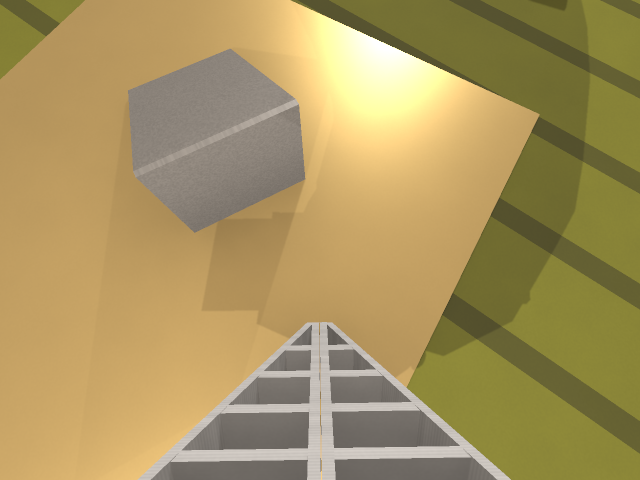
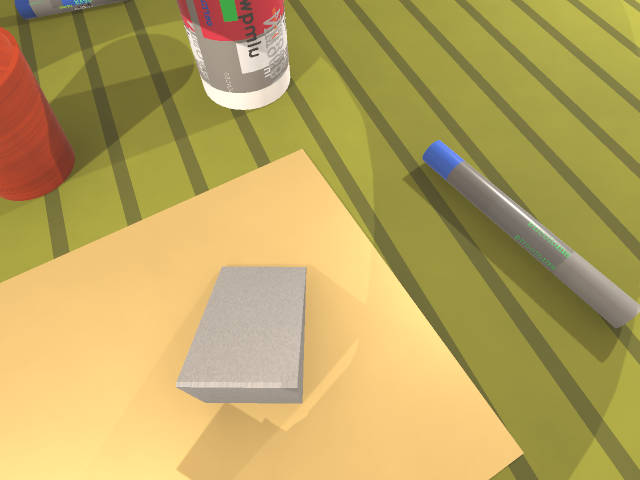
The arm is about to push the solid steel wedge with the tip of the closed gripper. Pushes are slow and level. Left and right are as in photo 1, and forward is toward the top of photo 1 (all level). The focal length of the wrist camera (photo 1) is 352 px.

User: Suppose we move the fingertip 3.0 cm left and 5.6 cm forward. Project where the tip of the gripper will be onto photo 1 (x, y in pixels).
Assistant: [240, 184]

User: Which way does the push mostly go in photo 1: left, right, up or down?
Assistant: up

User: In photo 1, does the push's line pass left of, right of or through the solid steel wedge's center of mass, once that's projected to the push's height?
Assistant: Through it

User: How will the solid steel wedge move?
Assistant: It slides along with almost no turn.

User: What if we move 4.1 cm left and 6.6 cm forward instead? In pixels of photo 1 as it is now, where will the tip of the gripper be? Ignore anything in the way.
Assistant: [212, 161]

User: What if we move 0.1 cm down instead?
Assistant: [319, 340]

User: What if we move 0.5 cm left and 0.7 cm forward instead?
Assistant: [303, 320]
